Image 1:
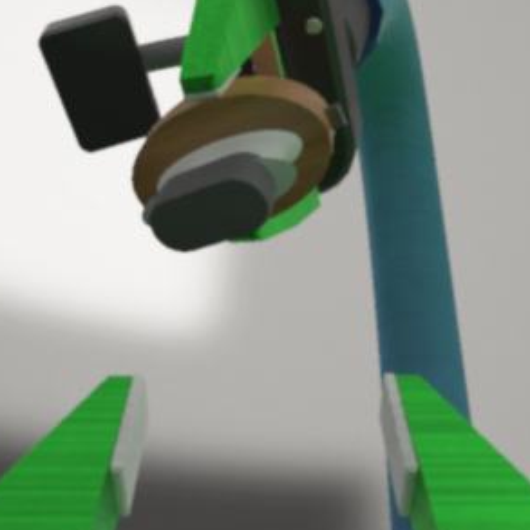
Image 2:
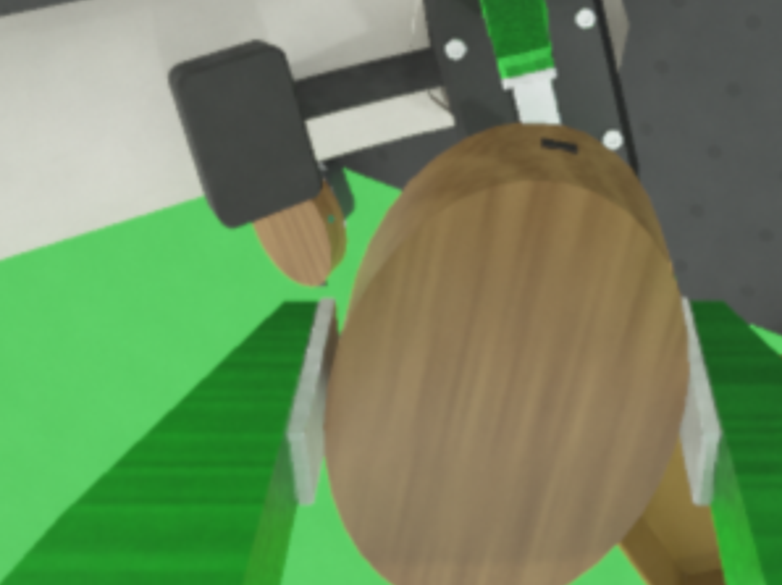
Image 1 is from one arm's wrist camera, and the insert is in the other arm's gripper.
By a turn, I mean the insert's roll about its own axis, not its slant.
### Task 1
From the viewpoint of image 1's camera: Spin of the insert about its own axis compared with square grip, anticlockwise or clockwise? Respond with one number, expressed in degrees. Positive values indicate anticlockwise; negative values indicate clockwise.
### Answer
12

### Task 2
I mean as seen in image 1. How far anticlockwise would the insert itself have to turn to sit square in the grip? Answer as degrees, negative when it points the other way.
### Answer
-12

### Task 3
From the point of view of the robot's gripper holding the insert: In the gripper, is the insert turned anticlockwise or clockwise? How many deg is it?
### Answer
clockwise, 12°
